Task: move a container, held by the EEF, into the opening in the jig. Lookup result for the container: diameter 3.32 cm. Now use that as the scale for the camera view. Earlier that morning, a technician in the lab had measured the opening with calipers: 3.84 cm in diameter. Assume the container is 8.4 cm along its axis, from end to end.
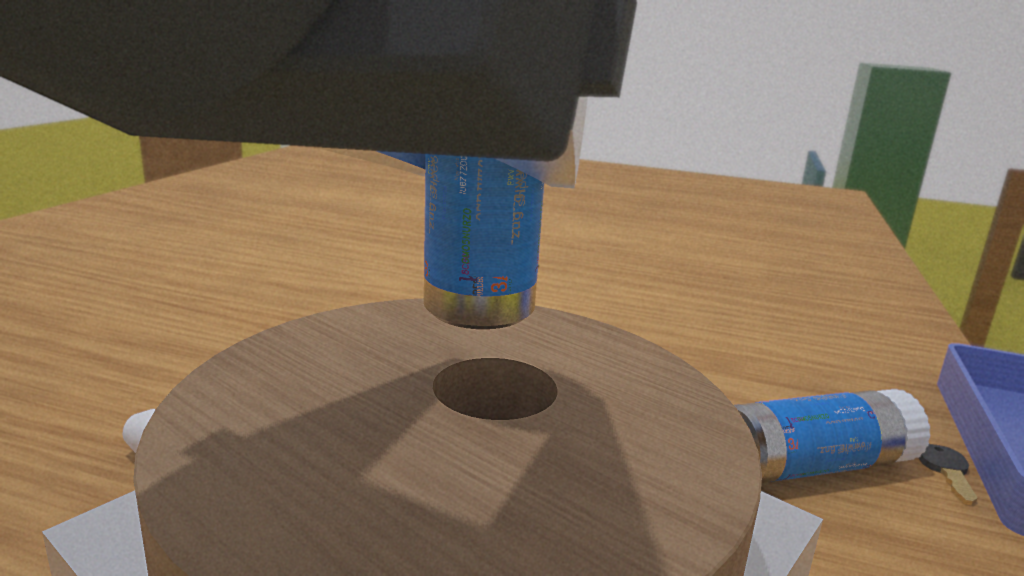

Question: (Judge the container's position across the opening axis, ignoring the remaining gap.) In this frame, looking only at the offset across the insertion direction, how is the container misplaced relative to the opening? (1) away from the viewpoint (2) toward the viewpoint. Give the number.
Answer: 1

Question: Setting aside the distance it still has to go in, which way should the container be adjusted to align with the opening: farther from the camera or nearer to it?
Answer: Nearer

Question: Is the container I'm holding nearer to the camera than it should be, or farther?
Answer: It's farther than it should be.

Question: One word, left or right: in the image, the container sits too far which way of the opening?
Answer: left

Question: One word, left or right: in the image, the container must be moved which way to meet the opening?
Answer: right

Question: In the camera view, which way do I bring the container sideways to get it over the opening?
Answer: To the right
